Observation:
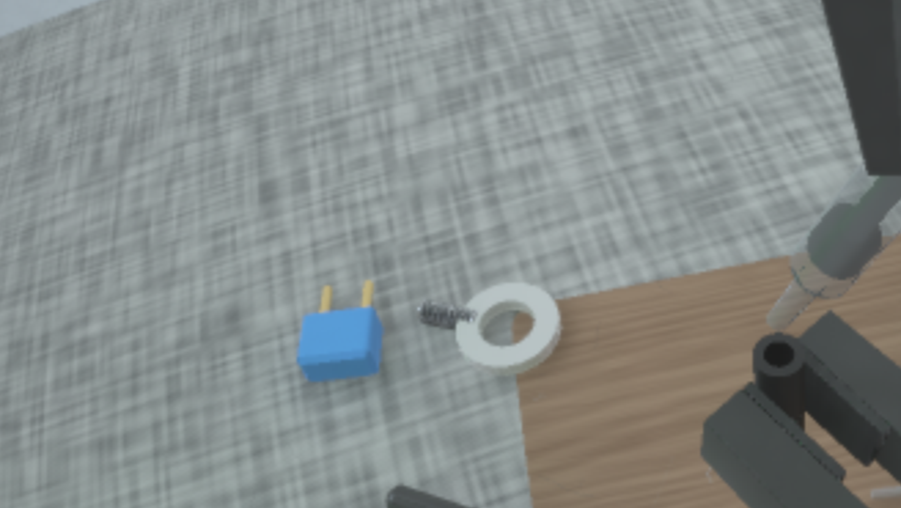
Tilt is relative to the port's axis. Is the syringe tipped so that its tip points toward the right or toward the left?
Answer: Its tip points toward the left.

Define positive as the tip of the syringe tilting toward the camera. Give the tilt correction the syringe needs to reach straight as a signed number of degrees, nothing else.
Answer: 9

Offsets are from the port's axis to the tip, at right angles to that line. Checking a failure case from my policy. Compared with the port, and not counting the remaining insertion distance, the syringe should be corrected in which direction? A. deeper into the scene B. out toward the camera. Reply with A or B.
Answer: B

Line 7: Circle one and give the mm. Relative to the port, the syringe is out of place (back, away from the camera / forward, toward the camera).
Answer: Back, away from the camera, 1.4 mm
